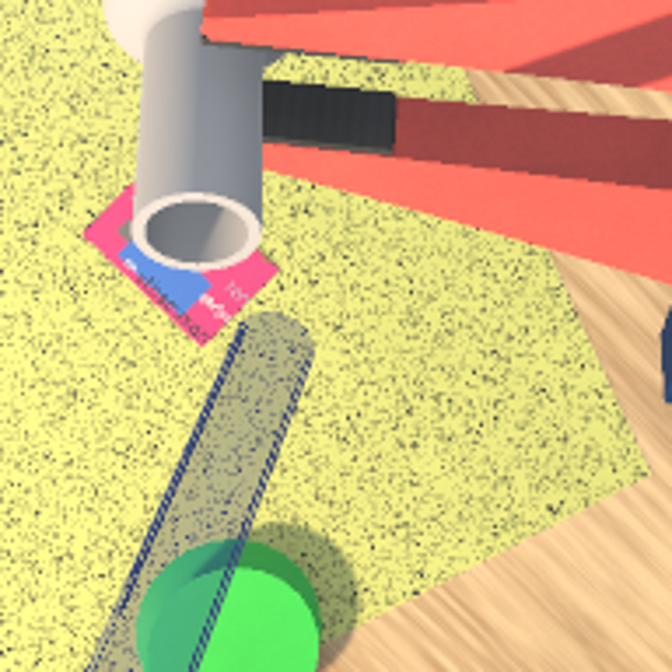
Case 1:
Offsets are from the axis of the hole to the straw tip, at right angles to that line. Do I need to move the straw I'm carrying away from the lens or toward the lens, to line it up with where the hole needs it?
I need to move it away from the lens.

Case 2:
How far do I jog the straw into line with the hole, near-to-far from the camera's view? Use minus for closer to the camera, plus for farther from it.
+5.7 mm

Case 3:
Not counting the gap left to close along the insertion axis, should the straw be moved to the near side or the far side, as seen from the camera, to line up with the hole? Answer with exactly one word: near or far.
far

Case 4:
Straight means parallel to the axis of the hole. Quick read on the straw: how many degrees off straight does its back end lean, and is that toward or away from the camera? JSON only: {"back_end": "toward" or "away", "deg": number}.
{"back_end": "toward", "deg": 20}

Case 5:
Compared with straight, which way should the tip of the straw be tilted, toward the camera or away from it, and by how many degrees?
Toward the camera, 20°

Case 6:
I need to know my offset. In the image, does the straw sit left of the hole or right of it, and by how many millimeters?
Right of it, 9.7 mm

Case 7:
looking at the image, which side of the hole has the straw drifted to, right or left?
right

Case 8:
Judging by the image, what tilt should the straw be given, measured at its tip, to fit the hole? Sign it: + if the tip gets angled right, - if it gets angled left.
-14°

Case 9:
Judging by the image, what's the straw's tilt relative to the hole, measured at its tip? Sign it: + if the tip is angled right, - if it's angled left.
14°
